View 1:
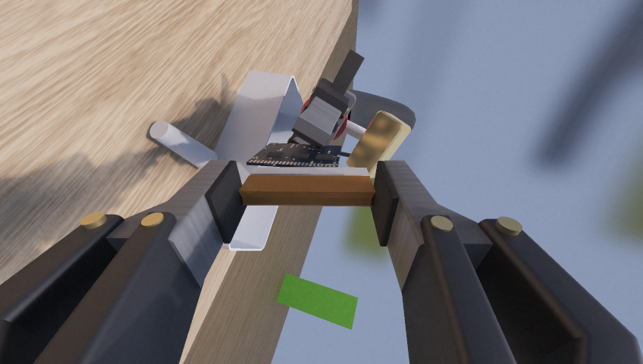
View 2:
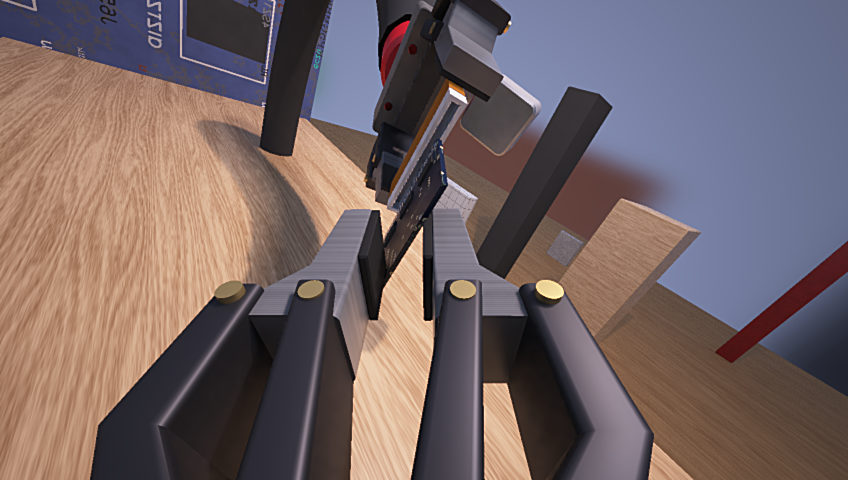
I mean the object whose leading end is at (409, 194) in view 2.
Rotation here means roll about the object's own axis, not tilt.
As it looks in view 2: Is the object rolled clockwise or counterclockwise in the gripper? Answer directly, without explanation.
Clockwise
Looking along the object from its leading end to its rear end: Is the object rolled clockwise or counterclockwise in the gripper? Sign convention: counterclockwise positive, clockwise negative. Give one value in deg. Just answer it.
29
